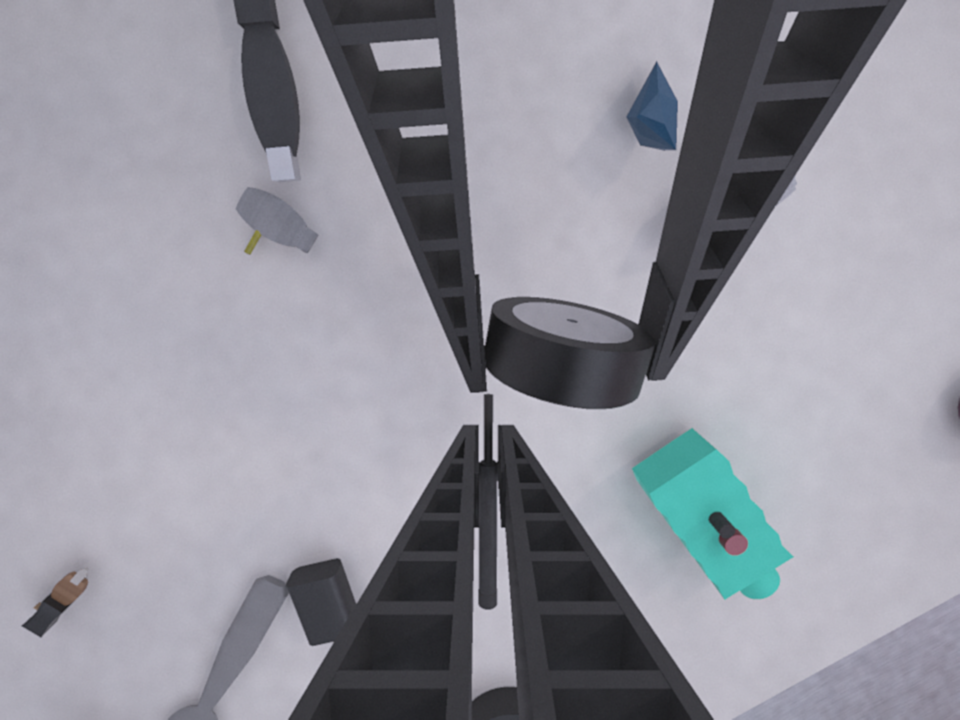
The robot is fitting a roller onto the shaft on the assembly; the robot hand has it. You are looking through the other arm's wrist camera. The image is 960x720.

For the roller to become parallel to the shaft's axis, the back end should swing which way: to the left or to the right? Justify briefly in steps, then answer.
Leading end at [559, 373]
10 mm back along its center line: [567, 342]
If it were straight, that would be at [560, 340]
The difference has a component of 6.0 px to the right
At about 3.41 px/mm, that's 6.0 / 3.41 = 1.8 mm
Its back end leans asin(1.8 / 10) = 10° that way, so its leading end points to the left
Final answer: Left

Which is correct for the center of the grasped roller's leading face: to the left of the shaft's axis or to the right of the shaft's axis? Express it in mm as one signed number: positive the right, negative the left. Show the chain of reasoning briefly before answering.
Leading end at [559, 373], shaft at [488, 394]
Gap along the axis ≈ 8.5 mm
Pushed straight on, it lands at [559, 400]
Its miss has a component of 70.6 px to the right
Scale that way ≈ 3.22 px/mm
Offset = 70.6 / 3.22 = 21.9 mm
Final answer: +21.9

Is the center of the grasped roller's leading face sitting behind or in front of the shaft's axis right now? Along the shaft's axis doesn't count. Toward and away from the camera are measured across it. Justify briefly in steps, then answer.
Leading end at [559, 373], shaft at [488, 394]
Gap along the axis ≈ 8.5 mm
Pushed straight on, it lands at [559, 400]
Its miss has a component of 4.2 px toward the viewer
Scale that way ≈ 0.81 px/mm
Offset = 4.2 / 0.81 = 5.2 mm
Final answer: In front

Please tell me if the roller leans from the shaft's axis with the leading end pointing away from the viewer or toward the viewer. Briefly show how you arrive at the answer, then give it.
Leading end at [559, 373]
10 mm back along its center line: [567, 342]
If it were straight, that would be at [560, 340]
The difference has a component of 1.0 px toward the viewer
At about 0.55 px/mm, that's 1.0 / 0.55 = 1.8 mm
Its back end leans asin(1.8 / 10) = 10° that way, so its leading end points away from the viewer
Final answer: Away
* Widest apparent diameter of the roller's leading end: 161 px
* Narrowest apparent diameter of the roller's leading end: 57 px
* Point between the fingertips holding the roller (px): [563, 365]
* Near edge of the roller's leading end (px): [562, 407]
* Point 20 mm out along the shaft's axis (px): [488, 332]
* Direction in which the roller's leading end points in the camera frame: [-0.16, 0.92, 0.36]
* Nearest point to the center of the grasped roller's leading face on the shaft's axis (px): [488, 368]
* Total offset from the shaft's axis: 22.5 mm
